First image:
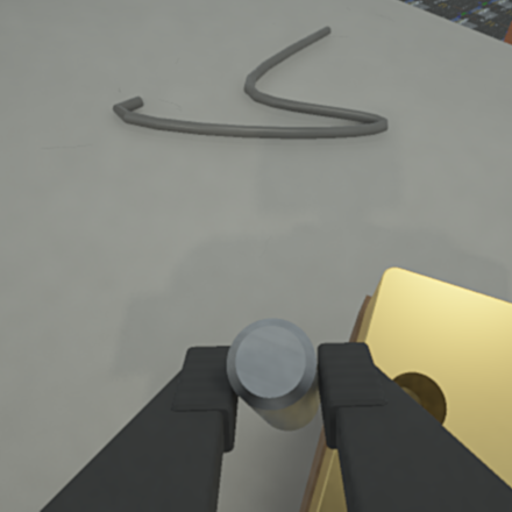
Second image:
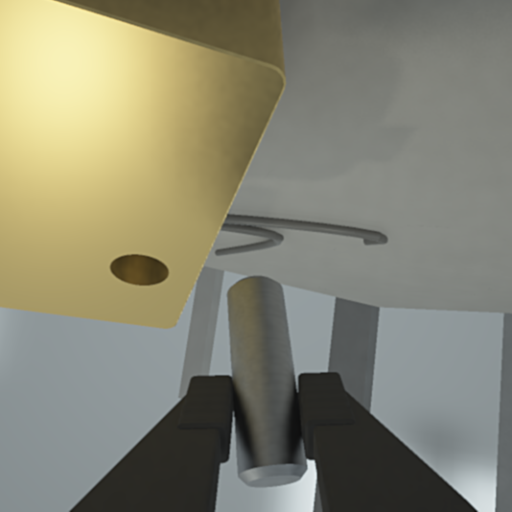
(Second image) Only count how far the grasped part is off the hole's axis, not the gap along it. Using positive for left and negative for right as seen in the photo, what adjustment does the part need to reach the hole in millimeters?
+23.4 mm

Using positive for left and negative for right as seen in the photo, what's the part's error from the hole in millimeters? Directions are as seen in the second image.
-23.4 mm

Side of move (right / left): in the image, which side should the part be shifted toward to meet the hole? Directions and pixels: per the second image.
Left

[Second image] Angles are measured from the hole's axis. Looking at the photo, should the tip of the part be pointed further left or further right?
It should be pointed further right.
